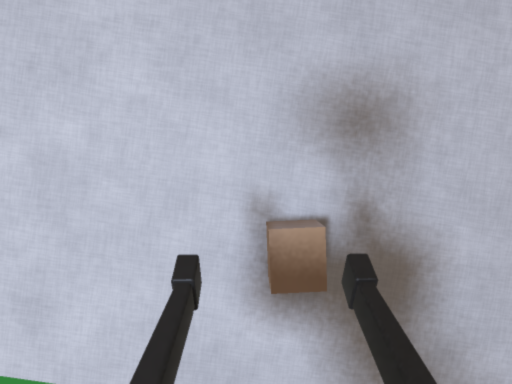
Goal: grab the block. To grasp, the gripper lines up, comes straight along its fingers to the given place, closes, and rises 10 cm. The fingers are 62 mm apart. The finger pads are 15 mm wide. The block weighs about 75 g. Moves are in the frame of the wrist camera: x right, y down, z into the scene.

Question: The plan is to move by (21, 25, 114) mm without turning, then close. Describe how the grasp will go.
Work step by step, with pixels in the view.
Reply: Open fingertips: (251, 269) and (332, 268)
Their height above the table: 36 mm
Way in: clear.
The fingers overlap it by 9 mm from their tips.
Width at the pads: 42 mm
Once gripped, the pads press on it head-on.
Weight: about 75 g
Center of mass: (294, 254)
The pads can hold that.
Answer: It's held firmly, and lifts cleanly.
